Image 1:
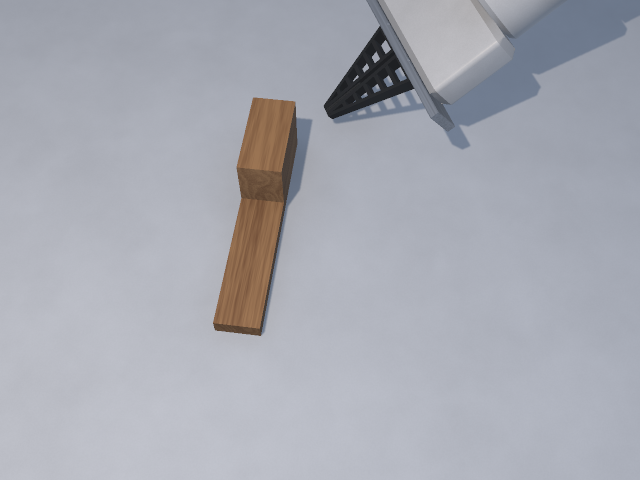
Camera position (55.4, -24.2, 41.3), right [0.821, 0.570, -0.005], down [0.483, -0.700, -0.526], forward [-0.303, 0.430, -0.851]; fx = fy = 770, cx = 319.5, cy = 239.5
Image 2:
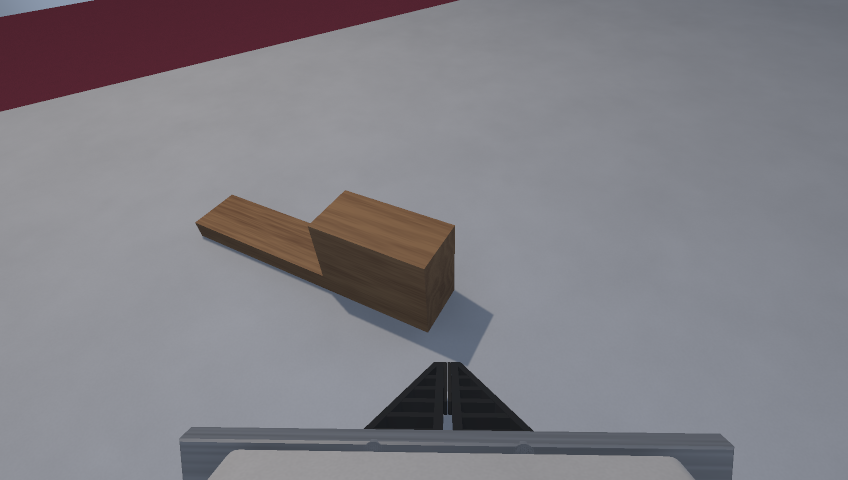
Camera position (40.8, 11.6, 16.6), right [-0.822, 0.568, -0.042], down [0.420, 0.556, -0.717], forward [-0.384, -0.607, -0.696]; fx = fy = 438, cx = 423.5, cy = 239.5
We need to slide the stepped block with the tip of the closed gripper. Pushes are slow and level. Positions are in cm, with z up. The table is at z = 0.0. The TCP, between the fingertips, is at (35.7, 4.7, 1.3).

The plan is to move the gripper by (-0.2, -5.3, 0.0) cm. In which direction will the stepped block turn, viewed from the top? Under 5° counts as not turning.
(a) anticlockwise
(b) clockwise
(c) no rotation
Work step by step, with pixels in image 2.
The push goes from (447, 368) to (382, 280).
In image 2, it goes mostly up.
The center of mass is at (351, 253). Projected to the push's height, it's at (352, 258).
The push's line passes right of the center of mass.
Pushing up, right of the center of mass, turns it counterclockwise.
Answer: a

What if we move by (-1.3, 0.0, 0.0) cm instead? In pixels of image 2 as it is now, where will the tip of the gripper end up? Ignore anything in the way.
(473, 350)

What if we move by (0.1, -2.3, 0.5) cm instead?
(411, 321)

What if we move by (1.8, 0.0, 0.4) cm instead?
(407, 388)
